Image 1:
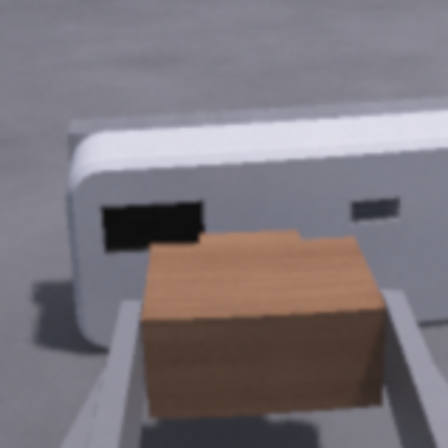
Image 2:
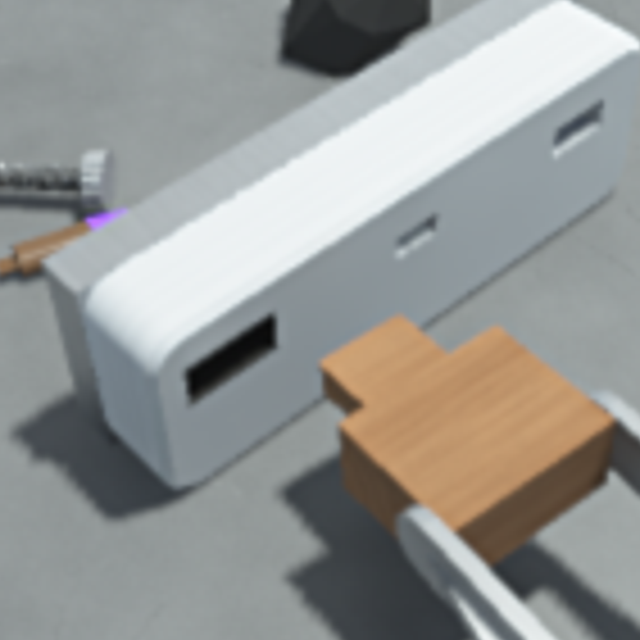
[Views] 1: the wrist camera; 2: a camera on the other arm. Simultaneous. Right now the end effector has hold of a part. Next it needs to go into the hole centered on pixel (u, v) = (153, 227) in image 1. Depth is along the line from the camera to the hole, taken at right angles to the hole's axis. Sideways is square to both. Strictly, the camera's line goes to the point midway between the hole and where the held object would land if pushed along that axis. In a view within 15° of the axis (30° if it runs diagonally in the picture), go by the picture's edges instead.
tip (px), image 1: (249, 250)
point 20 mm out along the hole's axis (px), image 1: (156, 271)
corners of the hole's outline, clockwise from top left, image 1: (100, 206), (204, 200), (205, 247), (104, 253)
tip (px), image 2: (360, 352)
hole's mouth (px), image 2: (232, 358)
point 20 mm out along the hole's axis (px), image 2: (306, 424)
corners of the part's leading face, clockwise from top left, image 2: (319, 361), (397, 314), (398, 343), (322, 390)
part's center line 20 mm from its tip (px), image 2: (434, 417)
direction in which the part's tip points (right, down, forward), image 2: [-0.58, -0.54, 0.61]
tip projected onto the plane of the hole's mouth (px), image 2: (306, 308)
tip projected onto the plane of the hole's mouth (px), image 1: (240, 220)

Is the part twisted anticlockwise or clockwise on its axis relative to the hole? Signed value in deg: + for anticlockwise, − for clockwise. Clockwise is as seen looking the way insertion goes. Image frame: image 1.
0

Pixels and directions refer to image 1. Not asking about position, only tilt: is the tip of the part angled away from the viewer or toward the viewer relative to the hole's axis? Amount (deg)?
4 degrees away

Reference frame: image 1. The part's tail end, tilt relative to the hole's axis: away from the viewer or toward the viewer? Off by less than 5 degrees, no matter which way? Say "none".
none

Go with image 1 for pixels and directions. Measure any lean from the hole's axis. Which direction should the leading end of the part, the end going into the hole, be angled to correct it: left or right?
left

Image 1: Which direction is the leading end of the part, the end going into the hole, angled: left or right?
right

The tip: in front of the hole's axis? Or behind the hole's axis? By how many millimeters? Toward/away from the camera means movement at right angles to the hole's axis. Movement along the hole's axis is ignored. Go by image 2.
8.0 mm behind

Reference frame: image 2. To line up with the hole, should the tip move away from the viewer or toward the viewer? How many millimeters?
8.0 mm toward
